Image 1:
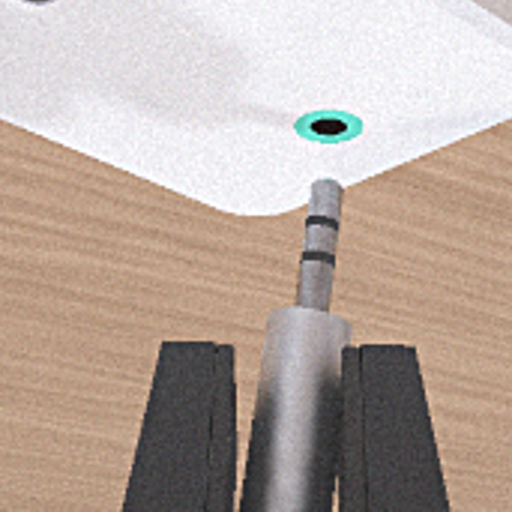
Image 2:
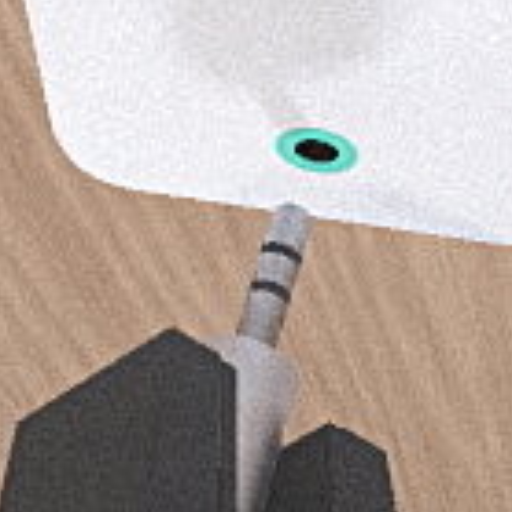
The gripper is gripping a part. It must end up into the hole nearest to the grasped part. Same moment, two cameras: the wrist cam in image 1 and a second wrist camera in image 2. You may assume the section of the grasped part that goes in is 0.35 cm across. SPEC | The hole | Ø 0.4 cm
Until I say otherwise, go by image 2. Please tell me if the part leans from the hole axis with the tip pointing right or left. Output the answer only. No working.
right
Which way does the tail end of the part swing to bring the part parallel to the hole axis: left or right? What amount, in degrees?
right, 7 degrees
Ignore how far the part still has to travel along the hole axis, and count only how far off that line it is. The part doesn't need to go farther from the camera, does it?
No, it doesn't.
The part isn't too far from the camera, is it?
Yes, it is.
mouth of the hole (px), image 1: x=328, y=126
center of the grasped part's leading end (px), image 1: x=327, y=182
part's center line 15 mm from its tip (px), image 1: x=308, y=332
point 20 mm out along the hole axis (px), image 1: x=331, y=321
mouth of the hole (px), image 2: x=316, y=150
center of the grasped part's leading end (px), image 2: x=294, y=211
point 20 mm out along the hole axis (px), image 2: x=285, y=376
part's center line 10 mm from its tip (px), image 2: x=262, y=317
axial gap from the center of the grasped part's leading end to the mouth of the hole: 5.5 mm
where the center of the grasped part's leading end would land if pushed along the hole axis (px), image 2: x=302, y=155
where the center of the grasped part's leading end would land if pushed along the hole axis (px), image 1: x=327, y=133
